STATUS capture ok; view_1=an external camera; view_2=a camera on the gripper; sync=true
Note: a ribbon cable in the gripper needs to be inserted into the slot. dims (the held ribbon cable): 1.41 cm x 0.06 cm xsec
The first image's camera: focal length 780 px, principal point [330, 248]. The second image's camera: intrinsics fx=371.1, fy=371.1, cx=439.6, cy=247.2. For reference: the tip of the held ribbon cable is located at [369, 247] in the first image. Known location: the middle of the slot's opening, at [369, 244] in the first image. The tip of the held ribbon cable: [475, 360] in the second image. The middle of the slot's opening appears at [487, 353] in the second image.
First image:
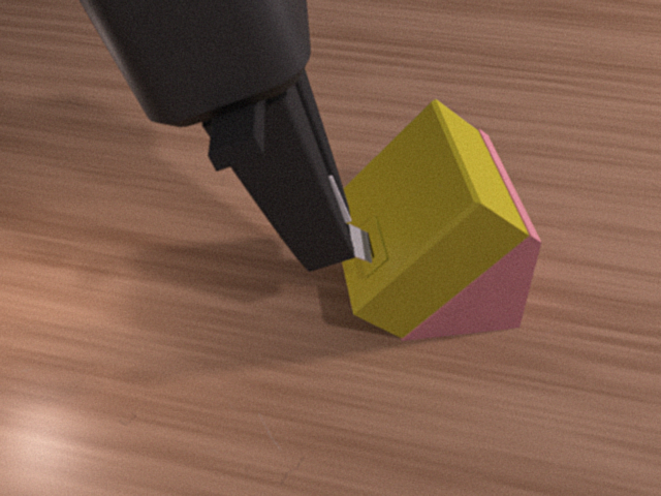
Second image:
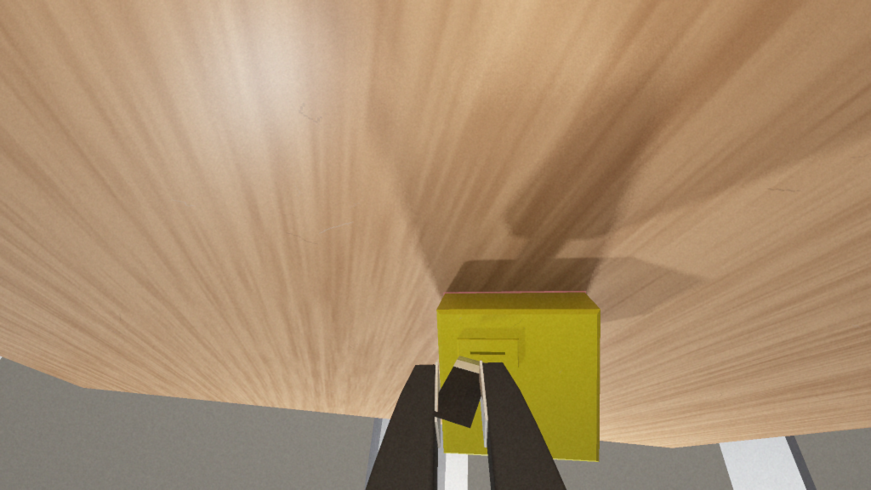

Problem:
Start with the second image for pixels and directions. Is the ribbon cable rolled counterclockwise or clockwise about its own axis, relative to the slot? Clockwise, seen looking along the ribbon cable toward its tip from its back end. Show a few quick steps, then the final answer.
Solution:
Across its tip, its midline runs from [459, 356] to [491, 365]
Matched to the slot, that would run from [459, 359] to [491, 361]
So it's rolled about 12° clockwise
Answer: clockwise
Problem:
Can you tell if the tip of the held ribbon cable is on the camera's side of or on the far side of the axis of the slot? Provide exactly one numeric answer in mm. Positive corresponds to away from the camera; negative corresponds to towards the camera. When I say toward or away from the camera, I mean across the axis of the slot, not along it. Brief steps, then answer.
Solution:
The second image: tip at [475, 360], slot at [487, 353]
The first image: tip at [369, 247], slot at [369, 244]
Let g be the gap along the axis, d the offset away from the second image's camera, and s the offset to the right in the second image
s ≈ -5.0 mm
In the second image it looks 3.3 mm out along the axis: 0.4 g + 0.92 d + 0.03 s = 3.3
In the first image it looks -0.3 mm out along the axis: 0.83 g - 0.34 d + 0.45 s = -0.3
Solving: g = 3.3 mm, d = 2.3 mm
Answer: 2.3
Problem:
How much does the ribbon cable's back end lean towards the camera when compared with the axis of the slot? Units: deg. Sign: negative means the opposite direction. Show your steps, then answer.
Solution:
If it were straight, the ribbon cable would be seen about 25° from end-on
It's seen about 27° from end-on
Its back end leans 27 - 25 = 2° away from the camera, so its tip points towards the camera
Answer: -2
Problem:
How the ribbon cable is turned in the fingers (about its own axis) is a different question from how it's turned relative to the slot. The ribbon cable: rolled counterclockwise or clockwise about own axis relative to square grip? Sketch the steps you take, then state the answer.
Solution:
Across its tip, its midline runs from [459, 356] to [491, 365]
Square in the fingers, that would run from [459, 359] to [491, 361]
So it's rolled about 12° clockwise
Answer: clockwise
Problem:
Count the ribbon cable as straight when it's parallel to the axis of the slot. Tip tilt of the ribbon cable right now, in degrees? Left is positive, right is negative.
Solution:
-8°
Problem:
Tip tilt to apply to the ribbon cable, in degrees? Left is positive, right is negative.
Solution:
+8°
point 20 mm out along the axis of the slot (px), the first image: [332, 223]
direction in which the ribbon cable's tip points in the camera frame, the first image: [0.72, 0.31, 0.62]
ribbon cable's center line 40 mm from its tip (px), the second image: [451, 413]
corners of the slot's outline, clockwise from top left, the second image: [470, 351], [505, 352], [505, 355], [470, 354]
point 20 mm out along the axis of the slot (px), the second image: [486, 375]
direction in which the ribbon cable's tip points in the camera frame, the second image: [0.28, -0.13, 0.95]
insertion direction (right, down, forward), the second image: [0.15, -0.13, 0.98]
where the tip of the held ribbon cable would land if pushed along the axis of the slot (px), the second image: [475, 357]
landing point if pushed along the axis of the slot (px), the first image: [375, 251]
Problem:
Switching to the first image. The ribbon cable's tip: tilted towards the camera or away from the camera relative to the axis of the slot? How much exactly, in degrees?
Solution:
away, 7 deg
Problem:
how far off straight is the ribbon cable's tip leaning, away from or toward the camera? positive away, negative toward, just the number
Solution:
+7°
